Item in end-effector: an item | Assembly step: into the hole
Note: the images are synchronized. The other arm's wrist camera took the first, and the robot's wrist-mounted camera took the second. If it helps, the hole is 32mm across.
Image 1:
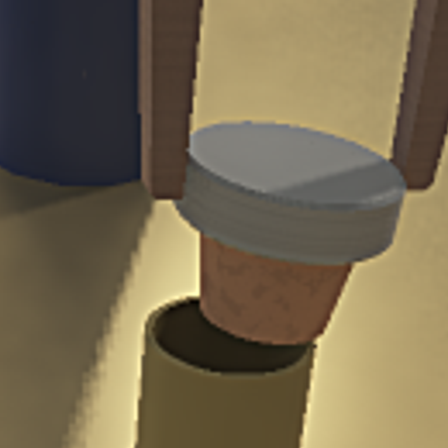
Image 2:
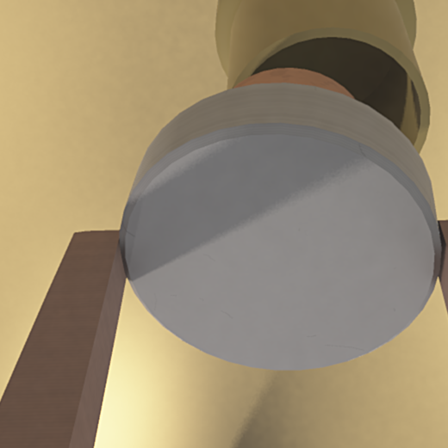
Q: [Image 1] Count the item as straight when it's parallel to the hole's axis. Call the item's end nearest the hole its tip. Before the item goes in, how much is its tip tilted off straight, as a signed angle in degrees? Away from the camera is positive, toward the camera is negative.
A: -3°
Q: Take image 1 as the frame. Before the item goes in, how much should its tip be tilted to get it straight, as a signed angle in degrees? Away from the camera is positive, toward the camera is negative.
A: +3°
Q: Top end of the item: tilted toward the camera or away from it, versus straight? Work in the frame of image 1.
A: Away
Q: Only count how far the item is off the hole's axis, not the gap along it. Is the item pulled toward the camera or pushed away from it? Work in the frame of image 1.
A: pushed
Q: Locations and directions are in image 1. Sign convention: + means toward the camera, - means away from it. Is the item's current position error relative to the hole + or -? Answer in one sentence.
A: The error is -.
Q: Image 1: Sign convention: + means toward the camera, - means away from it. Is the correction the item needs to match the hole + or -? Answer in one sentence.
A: The correction is +.
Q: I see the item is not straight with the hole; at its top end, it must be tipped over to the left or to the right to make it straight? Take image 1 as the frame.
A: It must be tipped to the left.
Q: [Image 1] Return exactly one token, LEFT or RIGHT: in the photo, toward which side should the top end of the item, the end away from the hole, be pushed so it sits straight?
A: LEFT
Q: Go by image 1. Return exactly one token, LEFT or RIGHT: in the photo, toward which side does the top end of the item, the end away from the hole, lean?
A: RIGHT
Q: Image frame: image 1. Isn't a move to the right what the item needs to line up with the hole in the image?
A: No
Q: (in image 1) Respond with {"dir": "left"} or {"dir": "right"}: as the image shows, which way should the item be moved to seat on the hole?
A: {"dir": "left"}
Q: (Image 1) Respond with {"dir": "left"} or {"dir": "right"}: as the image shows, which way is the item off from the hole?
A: {"dir": "right"}
